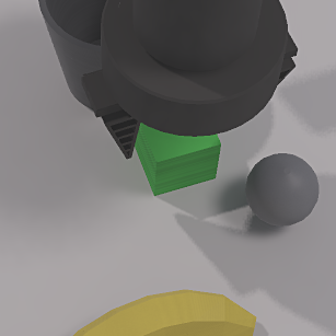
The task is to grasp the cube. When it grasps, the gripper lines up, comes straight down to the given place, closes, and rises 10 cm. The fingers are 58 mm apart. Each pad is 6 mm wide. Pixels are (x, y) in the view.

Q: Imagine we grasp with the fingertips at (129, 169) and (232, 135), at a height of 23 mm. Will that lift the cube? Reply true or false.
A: true
